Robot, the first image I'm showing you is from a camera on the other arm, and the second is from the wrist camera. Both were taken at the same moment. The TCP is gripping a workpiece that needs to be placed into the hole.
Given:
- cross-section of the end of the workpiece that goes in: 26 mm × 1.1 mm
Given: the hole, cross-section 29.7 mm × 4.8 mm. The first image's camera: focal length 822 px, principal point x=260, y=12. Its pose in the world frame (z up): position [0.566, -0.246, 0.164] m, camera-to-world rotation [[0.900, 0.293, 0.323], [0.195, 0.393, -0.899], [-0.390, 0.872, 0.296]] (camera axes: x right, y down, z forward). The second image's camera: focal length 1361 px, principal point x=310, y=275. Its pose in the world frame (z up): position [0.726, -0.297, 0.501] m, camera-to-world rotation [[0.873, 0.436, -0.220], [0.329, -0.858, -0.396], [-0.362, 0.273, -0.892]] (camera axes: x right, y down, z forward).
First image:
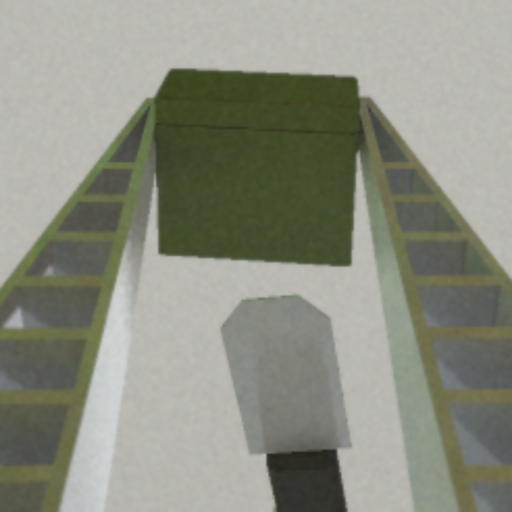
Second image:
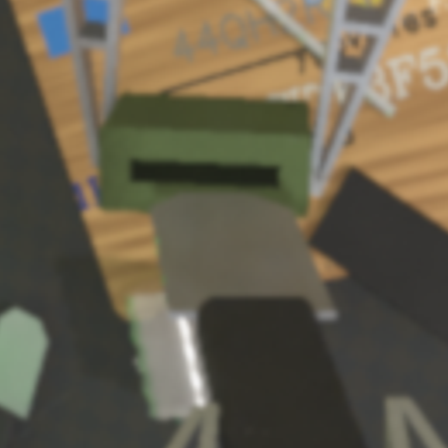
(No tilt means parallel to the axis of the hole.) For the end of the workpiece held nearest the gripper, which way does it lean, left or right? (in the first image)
right
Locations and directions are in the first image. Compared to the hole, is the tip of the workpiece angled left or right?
Left.
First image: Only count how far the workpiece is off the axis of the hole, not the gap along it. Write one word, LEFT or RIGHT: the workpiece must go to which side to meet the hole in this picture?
LEFT
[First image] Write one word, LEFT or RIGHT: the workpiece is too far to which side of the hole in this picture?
RIGHT
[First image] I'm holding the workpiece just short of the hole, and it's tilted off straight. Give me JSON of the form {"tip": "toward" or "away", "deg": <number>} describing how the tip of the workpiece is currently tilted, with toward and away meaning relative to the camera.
{"tip": "toward", "deg": 6}
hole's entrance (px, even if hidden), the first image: x=257, y=239
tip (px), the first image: x=269, y=297
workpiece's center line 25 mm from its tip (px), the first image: x=285, y=377
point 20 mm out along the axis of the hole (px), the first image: x=255, y=314
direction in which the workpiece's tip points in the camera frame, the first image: [-0.16, -0.91, -0.39]
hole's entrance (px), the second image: x=204, y=173
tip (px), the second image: x=217, y=194
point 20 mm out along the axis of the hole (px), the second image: x=198, y=200
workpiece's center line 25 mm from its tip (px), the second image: x=233, y=249
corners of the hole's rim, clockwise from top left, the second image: x=129, y=158, x=280, y=165, x=279, y=188, x=129, y=182
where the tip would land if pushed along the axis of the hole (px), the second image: x=220, y=174
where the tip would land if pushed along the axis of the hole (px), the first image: x=271, y=239
